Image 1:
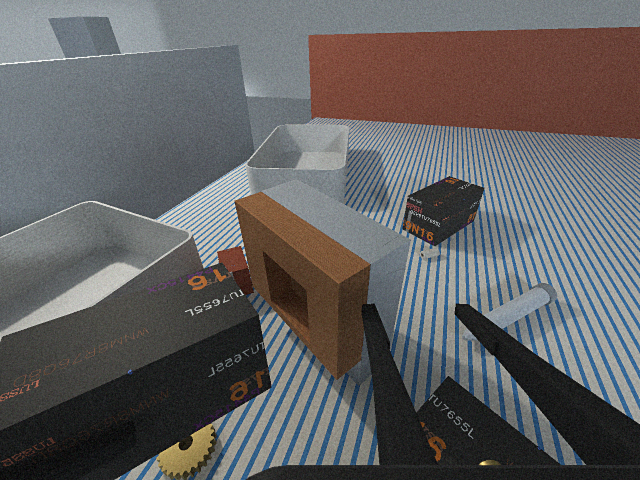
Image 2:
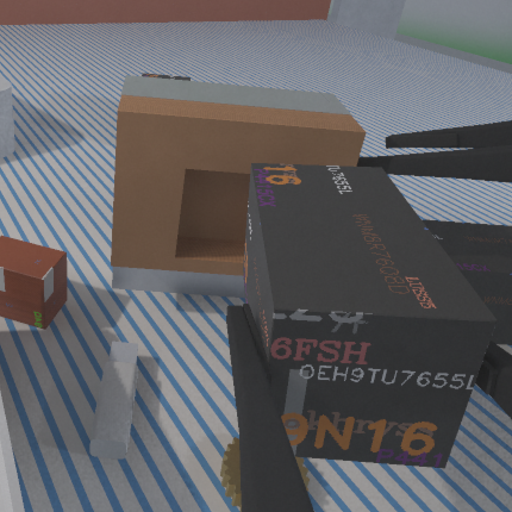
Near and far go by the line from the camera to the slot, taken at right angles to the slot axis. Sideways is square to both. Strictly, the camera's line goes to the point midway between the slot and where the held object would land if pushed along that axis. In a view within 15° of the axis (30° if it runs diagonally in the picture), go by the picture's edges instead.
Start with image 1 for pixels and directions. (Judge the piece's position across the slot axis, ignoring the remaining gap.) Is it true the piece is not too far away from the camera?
Yes

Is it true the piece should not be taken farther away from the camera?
No

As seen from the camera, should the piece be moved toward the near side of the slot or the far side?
far

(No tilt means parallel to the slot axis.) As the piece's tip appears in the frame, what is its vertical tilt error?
Tip tilted down

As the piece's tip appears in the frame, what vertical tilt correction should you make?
Tip tilted up

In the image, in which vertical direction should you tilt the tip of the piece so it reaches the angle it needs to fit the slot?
Up
